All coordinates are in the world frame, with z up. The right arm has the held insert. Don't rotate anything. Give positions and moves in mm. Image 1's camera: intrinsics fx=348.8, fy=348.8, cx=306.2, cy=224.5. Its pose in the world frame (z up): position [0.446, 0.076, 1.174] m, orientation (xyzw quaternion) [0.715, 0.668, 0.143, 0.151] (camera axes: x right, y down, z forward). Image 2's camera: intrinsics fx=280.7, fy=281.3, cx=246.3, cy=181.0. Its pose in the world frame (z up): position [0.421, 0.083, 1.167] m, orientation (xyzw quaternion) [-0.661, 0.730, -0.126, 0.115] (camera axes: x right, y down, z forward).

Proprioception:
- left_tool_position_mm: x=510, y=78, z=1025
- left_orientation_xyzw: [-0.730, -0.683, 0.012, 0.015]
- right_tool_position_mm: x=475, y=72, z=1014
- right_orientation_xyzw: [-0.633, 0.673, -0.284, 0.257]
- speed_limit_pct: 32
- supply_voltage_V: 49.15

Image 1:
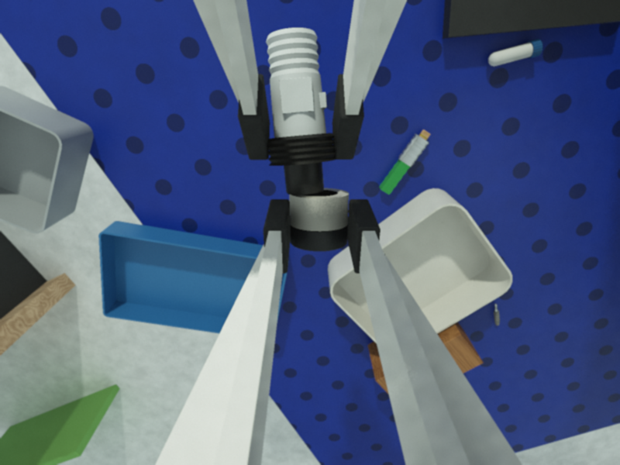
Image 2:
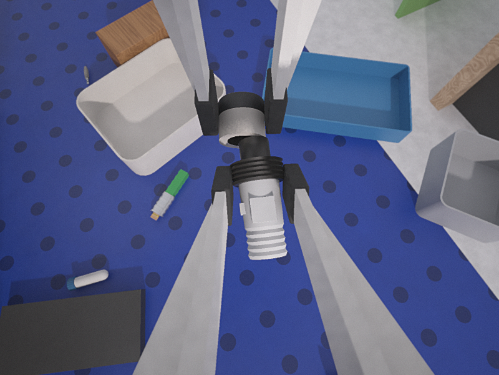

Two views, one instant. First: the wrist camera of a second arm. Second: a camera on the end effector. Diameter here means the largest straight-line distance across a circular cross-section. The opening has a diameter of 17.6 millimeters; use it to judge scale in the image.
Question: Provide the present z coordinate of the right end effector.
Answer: 1014 mm

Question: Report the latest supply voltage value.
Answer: 49.15 V
